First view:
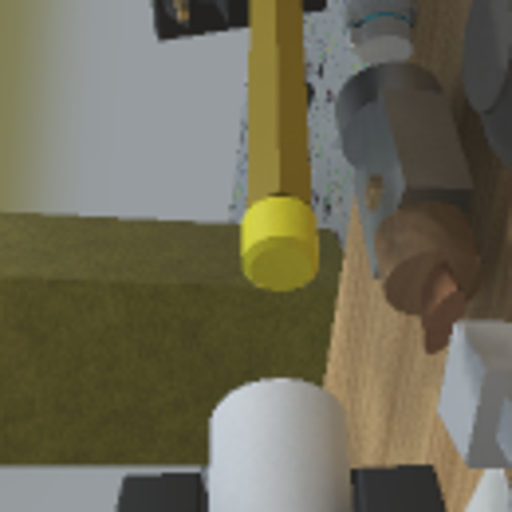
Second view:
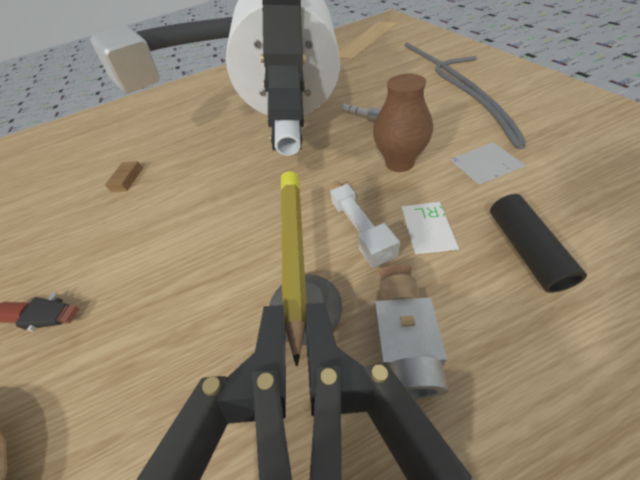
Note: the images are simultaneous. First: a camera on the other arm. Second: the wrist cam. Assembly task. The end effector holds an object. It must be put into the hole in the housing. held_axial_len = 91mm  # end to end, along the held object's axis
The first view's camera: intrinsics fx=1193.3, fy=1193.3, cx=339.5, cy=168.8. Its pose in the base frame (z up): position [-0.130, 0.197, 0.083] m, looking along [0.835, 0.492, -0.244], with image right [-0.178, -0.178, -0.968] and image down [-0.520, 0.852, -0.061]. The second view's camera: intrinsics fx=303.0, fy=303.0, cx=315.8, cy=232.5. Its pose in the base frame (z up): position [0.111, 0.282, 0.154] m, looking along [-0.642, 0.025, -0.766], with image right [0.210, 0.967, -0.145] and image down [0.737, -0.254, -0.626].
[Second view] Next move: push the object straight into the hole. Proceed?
Yes. It's lined up and straight, so slide it straight in.
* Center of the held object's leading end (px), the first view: (280, 269)
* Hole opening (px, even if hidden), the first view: (279, 420)
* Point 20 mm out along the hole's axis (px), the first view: (276, 286)
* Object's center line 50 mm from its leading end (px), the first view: (276, 41)
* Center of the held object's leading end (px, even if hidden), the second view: (289, 176)
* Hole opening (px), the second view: (287, 146)
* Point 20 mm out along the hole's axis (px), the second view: (288, 171)
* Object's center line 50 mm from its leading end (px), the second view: (293, 261)
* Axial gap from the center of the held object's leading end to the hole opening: 23.3 mm
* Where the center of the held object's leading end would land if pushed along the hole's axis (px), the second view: (288, 146)
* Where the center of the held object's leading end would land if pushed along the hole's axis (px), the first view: (284, 424)
